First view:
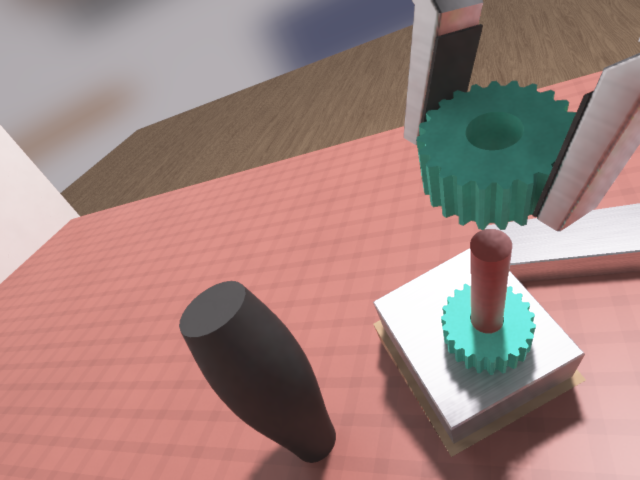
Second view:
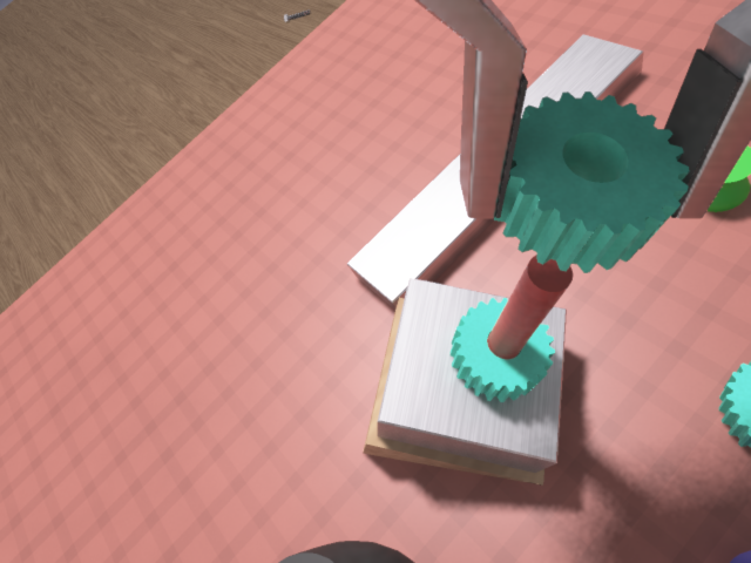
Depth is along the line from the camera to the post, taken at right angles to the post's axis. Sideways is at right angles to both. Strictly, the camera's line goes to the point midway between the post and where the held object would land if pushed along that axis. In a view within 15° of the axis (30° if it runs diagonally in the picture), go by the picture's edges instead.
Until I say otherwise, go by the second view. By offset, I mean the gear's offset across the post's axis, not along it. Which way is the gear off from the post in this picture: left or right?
left
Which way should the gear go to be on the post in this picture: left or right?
right
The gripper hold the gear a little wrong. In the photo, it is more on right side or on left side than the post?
Left side
